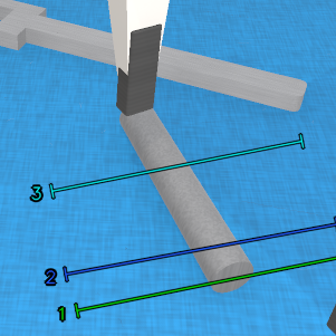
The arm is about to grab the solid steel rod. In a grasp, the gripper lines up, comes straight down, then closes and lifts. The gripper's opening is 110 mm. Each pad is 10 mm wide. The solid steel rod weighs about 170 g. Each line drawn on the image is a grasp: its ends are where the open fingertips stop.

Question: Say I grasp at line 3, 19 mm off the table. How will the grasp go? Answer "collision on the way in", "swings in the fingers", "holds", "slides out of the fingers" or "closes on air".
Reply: closes on air
